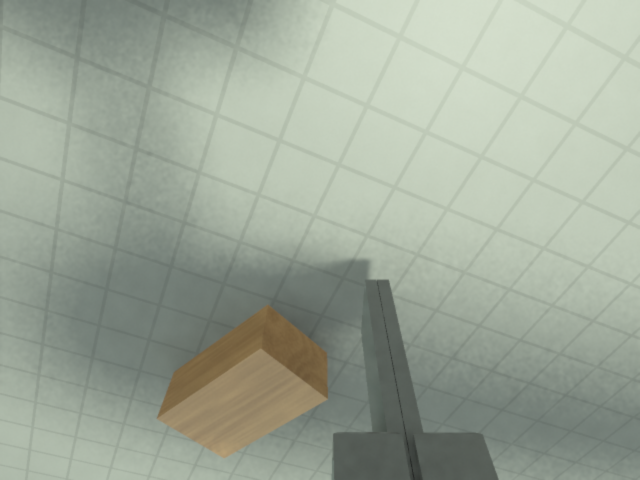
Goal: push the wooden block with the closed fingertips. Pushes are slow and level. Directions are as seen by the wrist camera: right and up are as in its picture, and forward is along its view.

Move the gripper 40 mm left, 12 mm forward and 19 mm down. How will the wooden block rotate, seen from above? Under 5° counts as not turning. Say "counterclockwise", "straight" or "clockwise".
counterclockwise

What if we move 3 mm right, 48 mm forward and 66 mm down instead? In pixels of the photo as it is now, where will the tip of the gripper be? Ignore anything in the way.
(366, 440)

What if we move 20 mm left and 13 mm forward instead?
(312, 299)

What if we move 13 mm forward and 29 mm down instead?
(369, 382)
